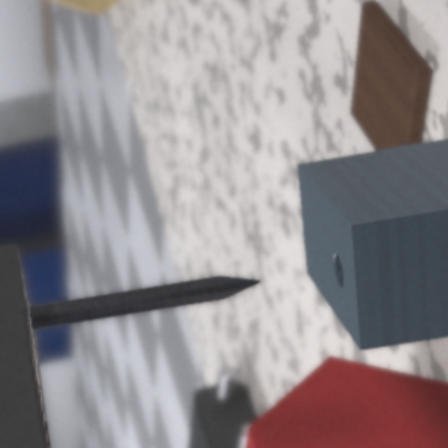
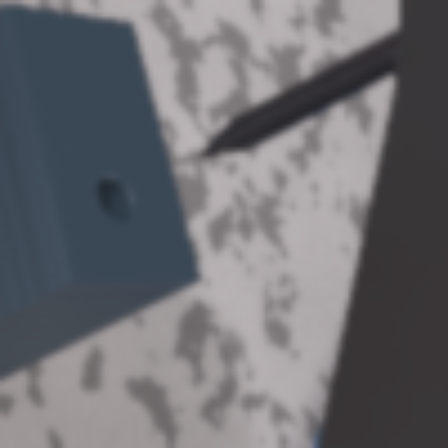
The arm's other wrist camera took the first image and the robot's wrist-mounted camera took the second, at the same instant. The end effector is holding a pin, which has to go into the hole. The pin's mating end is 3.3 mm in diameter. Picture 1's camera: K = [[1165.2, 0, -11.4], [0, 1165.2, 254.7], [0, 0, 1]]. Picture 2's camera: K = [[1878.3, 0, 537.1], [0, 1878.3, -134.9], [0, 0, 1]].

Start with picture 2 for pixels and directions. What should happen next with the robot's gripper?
It's lined up and straight, so slide it straight in.
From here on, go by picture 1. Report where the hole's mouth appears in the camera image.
(338, 270)
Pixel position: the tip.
(260, 281)
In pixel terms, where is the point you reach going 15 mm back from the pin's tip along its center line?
(141, 300)
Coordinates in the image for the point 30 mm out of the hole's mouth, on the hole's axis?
(99, 309)
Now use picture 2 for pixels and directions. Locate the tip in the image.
(200, 156)
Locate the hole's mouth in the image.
(116, 198)
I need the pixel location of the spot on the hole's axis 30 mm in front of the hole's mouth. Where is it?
(382, 55)
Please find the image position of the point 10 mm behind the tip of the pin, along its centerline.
(288, 108)
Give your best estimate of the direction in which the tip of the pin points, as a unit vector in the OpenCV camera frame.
[-0.81, 0.45, 0.38]
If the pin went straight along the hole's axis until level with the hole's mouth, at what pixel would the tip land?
(118, 199)
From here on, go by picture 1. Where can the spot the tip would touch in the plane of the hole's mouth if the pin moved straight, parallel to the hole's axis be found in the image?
(338, 268)
